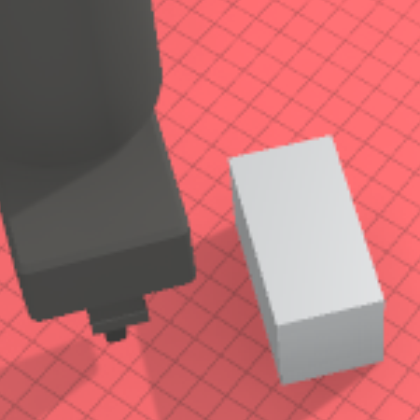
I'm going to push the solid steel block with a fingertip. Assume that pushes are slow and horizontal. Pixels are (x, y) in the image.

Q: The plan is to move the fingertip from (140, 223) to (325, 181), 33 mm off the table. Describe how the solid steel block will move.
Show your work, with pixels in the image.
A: In the image, it goes mostly right.
The center of mass is at (306, 260). Projected to the push's height, it's at (305, 238).
The push's line passes above the center of mass.
Pushing right, above the center of mass, turns it clockwise.
Answer: It slides, and turns clockwise by about 45° (seen from above).
